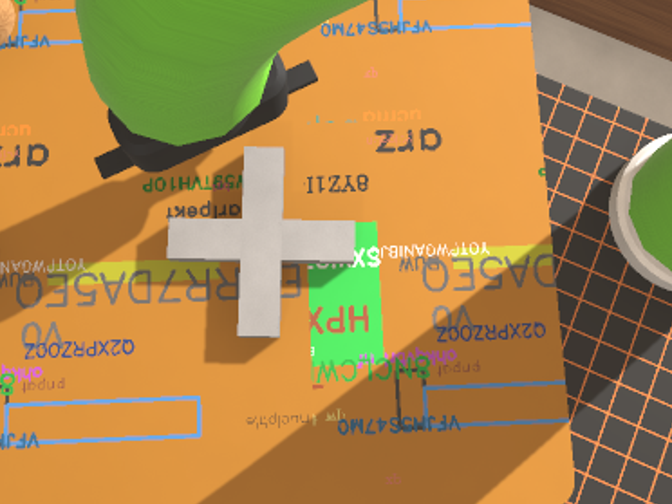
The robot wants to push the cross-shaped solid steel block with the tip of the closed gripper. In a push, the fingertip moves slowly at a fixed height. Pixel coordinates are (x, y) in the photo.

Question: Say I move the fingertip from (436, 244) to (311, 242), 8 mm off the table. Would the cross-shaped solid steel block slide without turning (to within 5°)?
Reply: Yes.

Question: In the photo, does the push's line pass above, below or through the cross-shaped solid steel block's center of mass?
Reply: Through it

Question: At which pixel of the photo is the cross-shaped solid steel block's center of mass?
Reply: (261, 241)

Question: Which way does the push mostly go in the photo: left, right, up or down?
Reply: left
